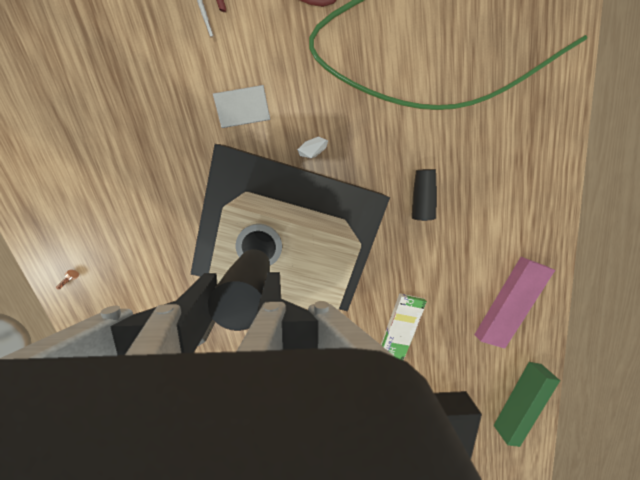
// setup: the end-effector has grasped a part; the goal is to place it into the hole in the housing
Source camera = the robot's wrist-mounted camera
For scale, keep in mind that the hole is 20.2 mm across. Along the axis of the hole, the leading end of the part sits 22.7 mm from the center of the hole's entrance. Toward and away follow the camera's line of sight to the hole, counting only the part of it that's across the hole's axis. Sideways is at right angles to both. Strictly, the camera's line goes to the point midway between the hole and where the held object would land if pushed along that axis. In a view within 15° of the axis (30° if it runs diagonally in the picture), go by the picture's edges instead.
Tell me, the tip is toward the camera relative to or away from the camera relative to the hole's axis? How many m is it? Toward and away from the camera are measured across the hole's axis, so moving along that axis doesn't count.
0.001 m away
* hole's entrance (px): (258, 247)
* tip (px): (254, 264)
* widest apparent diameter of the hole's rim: 35 px
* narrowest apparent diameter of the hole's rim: 32 px
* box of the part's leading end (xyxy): [238, 249, 270, 278]
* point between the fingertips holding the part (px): (243, 289)
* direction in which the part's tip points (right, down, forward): [-0.07, -0.30, 0.95]
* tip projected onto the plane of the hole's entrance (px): (260, 249)
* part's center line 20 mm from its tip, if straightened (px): (247, 281)
